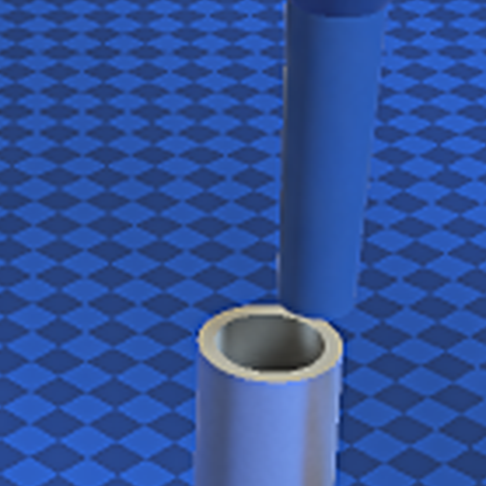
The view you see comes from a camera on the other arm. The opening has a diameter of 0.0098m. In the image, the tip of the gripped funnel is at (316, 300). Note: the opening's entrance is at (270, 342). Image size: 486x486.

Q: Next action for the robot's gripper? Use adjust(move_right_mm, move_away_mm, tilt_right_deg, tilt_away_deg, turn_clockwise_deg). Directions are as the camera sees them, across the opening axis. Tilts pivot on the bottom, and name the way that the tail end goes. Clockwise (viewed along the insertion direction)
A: adjust(-3.9, 2.5, -1, -1, 0)
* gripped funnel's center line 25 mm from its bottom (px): (334, 43)
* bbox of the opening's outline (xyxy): [215, 313, 324, 372]
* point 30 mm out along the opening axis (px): (283, 44)
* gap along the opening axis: 6.4 mm
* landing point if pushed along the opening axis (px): (312, 361)
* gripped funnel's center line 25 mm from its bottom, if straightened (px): (329, 45)
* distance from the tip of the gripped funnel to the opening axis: 4.6 mm
